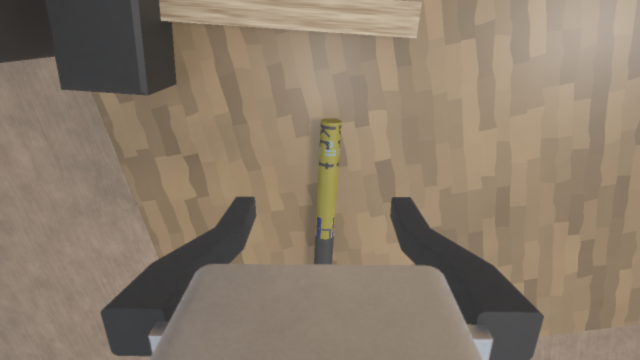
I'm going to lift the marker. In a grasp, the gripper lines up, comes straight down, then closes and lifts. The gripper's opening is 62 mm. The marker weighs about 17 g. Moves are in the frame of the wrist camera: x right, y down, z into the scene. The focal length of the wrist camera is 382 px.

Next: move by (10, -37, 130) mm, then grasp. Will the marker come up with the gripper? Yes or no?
Yes

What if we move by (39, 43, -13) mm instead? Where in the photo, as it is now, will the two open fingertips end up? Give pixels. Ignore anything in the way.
(341, 308) and (487, 309)

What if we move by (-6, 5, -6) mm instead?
(239, 218) and (378, 219)

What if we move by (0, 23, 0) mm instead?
(255, 256) and (390, 257)

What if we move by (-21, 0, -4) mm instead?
(207, 207) and (344, 208)

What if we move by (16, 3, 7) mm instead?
(290, 211) and (420, 212)

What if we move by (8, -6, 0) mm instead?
(272, 194) and (407, 194)

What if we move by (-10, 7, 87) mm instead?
(262, 208) and (352, 208)

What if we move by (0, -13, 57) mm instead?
(271, 179) and (373, 179)
